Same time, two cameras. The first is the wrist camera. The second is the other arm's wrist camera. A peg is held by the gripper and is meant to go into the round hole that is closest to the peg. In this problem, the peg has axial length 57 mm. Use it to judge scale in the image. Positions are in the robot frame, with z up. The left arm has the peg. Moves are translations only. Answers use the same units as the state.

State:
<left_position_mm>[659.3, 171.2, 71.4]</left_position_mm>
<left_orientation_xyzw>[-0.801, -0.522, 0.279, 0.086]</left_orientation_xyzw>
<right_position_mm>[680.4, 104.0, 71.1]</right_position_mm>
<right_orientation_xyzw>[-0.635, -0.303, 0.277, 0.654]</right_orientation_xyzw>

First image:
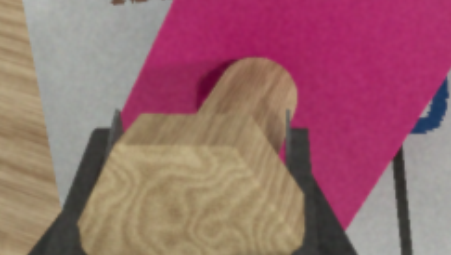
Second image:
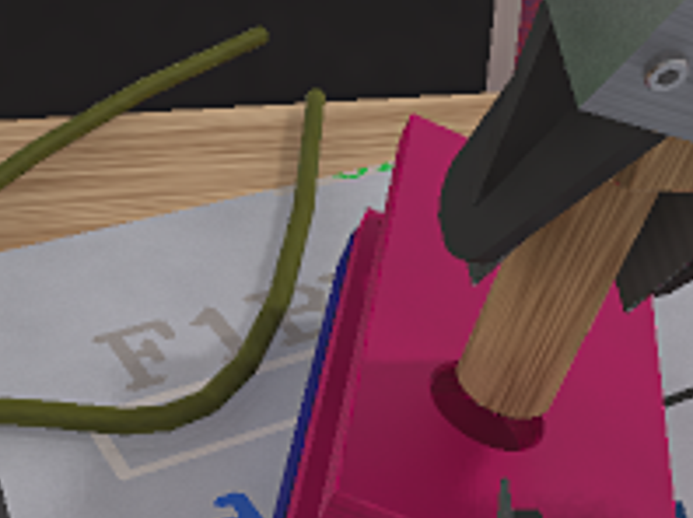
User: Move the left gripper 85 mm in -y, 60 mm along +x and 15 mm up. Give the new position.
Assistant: [719.3, 86.2, 86.4]
